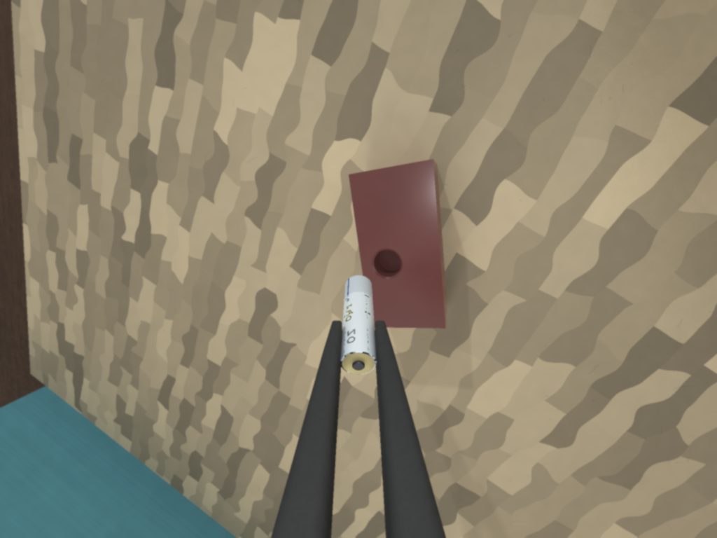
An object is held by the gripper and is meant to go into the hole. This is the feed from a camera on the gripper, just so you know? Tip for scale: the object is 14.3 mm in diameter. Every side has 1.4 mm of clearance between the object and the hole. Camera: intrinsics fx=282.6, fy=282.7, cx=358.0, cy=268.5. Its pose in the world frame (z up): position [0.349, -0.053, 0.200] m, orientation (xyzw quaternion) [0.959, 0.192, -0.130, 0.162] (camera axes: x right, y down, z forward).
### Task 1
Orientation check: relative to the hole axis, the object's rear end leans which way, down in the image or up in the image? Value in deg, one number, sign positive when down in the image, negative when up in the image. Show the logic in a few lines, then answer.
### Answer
Leading end at [358, 285]
50 mm back along its center line: [358, 364]
If it were straight, that would be at [316, 327]
The difference has a component of 36.4 px down in the image
At about 2.32 px/mm, that's 36.4 / 2.32 = 15.7 mm
Its rear end leans asin(15.7 / 50) = 18° that way, so its leading end points up in the image
Answer: 18
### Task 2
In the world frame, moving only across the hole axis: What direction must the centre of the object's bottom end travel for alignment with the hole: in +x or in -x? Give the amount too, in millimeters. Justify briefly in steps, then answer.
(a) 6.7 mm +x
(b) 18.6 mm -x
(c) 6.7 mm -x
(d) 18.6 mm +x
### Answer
Move right ≈ 9.2 mm, along [0.94, 0.34, 0.00]
Move down in the image ≈ -5.8 mm, along [0.34, -0.94, 0.00]
x: 9.2 × 0.94 + -5.8 × 0.34 = 6.7 mm
Answer: a
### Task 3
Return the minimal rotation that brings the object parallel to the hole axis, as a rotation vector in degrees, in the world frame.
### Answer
[-11, -23, 0]
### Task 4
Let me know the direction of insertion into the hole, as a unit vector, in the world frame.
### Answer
[0.00, 0.00, -1.00]
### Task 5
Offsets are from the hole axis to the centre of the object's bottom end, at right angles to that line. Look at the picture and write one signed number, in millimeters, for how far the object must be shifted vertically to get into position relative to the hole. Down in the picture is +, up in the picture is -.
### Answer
-5.8 mm
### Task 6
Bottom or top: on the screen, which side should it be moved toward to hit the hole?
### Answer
top
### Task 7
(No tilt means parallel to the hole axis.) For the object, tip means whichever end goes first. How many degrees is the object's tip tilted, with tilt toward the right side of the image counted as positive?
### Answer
-17°
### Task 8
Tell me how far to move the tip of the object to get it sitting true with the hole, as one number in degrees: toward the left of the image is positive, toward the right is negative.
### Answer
-17°
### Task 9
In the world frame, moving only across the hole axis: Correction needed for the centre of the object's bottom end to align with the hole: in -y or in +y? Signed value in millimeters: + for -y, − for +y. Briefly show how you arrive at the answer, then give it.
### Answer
Move right ≈ 9.2 mm, along [0.94, 0.34, 0.00]
Move down in the image ≈ -5.8 mm, along [0.34, -0.94, 0.00]
y: 9.2 × 0.34 + -5.8 × -0.94 = 8.6 mm
Answer: -8.6
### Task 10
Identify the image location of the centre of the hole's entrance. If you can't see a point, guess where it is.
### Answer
[386, 264]
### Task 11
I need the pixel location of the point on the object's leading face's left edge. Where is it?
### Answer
[345, 286]
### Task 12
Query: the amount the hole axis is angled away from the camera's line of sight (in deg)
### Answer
19°
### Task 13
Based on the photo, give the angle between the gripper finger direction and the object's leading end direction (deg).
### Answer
0°
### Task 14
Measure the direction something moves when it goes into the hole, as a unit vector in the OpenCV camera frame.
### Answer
[0.31, -0.26, 0.91]
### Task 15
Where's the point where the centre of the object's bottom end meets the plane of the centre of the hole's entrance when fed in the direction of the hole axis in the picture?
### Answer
[372, 271]
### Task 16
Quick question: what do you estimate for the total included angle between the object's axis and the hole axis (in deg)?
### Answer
26°
